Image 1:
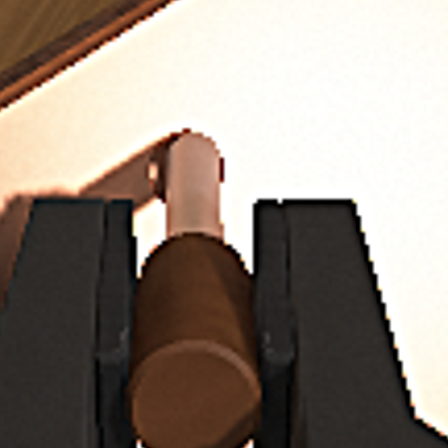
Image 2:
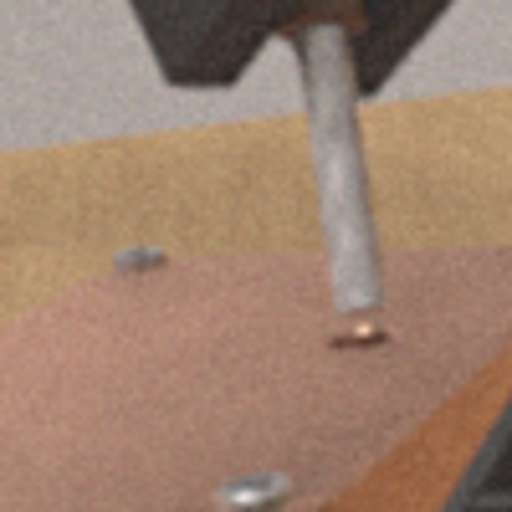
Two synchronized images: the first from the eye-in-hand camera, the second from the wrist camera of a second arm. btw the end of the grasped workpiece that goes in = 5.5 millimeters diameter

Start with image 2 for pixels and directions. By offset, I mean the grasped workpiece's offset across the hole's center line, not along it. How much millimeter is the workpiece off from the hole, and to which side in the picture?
0.7 mm to the right
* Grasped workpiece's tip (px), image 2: (362, 311)
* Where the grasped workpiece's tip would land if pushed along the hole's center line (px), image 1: (187, 156)
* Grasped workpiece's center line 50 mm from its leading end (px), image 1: (194, 407)
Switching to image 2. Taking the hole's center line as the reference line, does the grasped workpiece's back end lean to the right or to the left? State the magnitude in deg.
0°
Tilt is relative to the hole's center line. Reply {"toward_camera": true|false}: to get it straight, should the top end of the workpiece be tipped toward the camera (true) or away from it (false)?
{"toward_camera": true}
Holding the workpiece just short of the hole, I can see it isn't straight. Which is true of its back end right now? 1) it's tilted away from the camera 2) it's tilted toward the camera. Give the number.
1
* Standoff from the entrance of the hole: 3.1 mm
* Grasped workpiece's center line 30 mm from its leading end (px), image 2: (321, 38)
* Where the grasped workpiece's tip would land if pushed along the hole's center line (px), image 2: (366, 339)
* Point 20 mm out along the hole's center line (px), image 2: (332, 153)
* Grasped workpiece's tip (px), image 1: (194, 156)
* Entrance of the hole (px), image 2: (359, 337)
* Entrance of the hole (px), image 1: (186, 170)
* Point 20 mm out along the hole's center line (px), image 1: (235, 172)
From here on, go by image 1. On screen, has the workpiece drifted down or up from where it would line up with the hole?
Up
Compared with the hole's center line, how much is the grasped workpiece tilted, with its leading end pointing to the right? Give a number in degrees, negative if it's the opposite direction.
13
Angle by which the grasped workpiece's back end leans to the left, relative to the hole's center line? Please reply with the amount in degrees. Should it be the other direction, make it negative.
13
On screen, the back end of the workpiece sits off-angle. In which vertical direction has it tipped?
Down
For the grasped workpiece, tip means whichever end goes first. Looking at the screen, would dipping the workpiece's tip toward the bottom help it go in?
Yes
